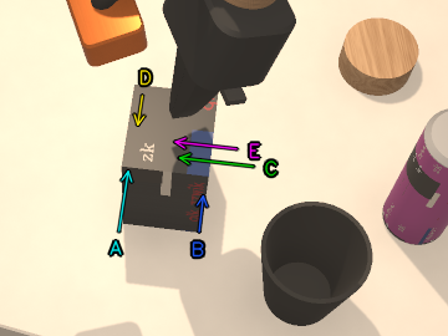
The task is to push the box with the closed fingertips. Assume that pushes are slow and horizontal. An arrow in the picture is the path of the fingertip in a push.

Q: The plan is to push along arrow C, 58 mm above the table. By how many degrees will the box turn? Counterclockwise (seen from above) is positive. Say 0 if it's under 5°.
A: 0
